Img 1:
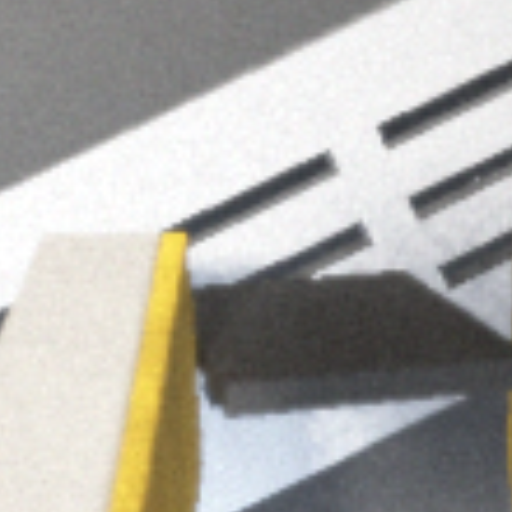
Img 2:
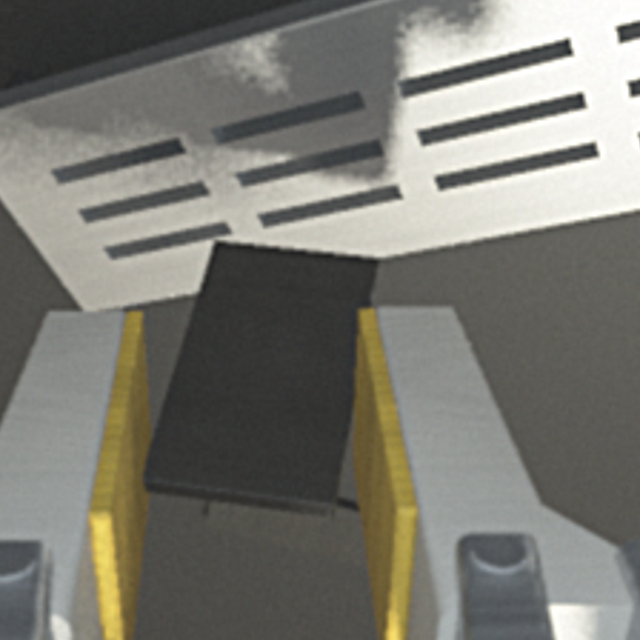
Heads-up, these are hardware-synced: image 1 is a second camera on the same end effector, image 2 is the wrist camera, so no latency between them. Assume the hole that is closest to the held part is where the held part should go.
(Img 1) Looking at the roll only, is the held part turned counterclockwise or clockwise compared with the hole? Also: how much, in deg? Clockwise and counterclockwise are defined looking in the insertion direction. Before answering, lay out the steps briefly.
Across its tip, its midline runs from (166, 302) to (403, 282)
Matched to the hole, that would run from (178, 345) to (393, 239)
So it's rolled about 22° clockwise
=> 22° clockwise
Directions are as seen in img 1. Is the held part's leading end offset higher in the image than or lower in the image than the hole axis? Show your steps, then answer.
Tip at (286, 292), hole at (270, 280)
Gap along the axis ≈ 17.7 mm
Pushed straight in, it lands at (259, 265)
Its miss has a component of 15.2 px up in the image
Scale that way ≈ 9.17 px/mm
Offset = 15.2 / 9.17 = 1.7 mm
=> higher
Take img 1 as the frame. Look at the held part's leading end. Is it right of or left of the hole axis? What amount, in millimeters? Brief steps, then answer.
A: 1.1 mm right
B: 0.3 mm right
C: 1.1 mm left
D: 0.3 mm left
Tip at (286, 292), hole at (270, 280)
Gap along the axis ≈ 17.7 mm
Pushed straight in, it lands at (259, 265)
Its miss has a component of 10.5 px left
Scale that way ≈ 9.18 px/mm
Offset = 10.5 / 9.18 = 1.1 mm
=> C
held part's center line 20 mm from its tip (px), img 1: (325, 330)
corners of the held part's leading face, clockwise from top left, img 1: (165, 287), (402, 268), (403, 296), (167, 316)
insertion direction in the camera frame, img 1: [-0.22, -0.23, 0.95]
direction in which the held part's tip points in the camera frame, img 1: [-0.22, -0.23, 0.95]
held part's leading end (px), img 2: (295, 254)
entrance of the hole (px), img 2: (308, 164)
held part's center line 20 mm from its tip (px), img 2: (270, 359)
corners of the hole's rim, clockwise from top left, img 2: (233, 173), (379, 138), (386, 155), (242, 188)
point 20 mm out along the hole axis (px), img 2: (285, 255)
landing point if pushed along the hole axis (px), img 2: (315, 174)
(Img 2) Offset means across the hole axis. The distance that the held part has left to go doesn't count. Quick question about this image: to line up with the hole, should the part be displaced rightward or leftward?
It should be displaced leftward.
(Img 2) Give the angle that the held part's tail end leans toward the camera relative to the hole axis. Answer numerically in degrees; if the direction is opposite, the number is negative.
0
